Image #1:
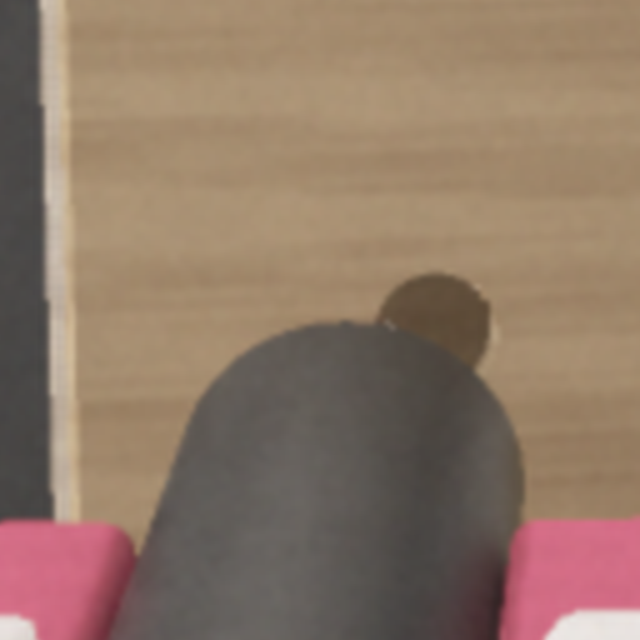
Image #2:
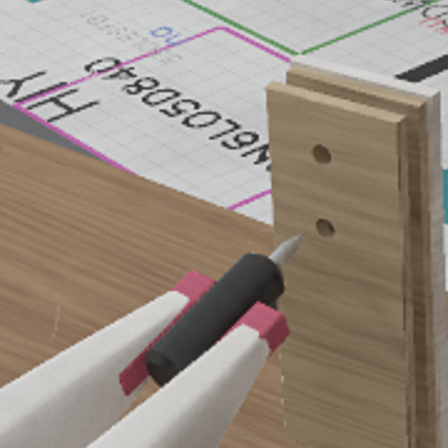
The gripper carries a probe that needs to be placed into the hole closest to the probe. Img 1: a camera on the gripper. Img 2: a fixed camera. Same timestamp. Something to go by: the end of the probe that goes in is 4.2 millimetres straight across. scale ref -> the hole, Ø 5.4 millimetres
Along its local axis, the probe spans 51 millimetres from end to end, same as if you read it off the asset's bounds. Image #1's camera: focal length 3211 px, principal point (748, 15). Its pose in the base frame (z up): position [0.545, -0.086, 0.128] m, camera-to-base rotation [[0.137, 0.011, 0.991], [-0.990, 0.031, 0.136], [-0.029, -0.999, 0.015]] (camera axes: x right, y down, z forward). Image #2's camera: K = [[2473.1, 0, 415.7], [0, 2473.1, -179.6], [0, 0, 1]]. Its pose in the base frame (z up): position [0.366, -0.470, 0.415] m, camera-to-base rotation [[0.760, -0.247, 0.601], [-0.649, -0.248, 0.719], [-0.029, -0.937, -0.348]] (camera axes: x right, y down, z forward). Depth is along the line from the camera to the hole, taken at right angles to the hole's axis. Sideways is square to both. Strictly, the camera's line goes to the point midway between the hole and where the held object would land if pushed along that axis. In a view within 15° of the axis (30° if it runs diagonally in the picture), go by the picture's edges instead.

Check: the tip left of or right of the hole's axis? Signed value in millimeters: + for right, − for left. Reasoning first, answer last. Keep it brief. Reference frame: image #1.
Tip at (387, 329), hole at (435, 334)
Gap along the axis ≈ 5.5 mm
Pushed straight in, it lands at (381, 319)
Its miss has a component of 54.5 px left
Scale that way ≈ 22.94 px/mm
Offset = 54.5 / 22.94 = 2.4 mm
Answer: -2.4
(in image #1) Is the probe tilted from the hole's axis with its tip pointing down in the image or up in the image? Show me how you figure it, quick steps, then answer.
Tip at (387, 329)
20 mm back along its center line: (336, 543)
If it were straight, that would be at (416, 372)
The difference has a component of 173.4 px down in the image
At about 27.88 px/mm, that's 173.4 / 27.88 = 6.2 mm
Its rear end leans asin(6.2 / 20) = 18° that way, so its tip points up in the image
Answer: up
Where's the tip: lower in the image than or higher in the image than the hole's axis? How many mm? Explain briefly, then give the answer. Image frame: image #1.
Tip at (387, 329), hole at (435, 334)
Gap along the axis ≈ 5.5 mm
Pushed straight in, it lands at (381, 319)
Its miss has a component of 15.2 px up in the image
Scale that way ≈ 22.89 px/mm
Offset = 15.2 / 22.89 = 0.7 mm
Answer: 0.7 mm higher
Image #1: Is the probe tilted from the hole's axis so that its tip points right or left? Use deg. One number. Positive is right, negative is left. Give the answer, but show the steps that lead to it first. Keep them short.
Tip at (387, 329)
20 mm back along its center line: (336, 543)
If it were straight, that would be at (416, 372)
The difference has a component of 77.4 px left
At about 27.97 px/mm, that's 77.4 / 27.97 = 2.8 mm
Its rear end leans asin(2.8 / 20) = 8° that way, so its tip points right
Answer: 8
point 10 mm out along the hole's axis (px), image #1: (451, 353)
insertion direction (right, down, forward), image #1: [-0.16, 0.02, 0.99]
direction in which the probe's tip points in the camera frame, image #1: [-0.02, -0.29, 0.96]
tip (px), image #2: (303, 233)
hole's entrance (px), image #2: (325, 228)
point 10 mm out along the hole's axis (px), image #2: (301, 247)
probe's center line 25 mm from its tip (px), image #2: (235, 302)
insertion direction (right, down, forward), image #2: [0.53, -0.31, 0.79]
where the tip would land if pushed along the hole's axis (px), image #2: (317, 223)
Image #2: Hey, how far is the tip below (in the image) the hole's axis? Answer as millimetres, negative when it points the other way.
-2.2
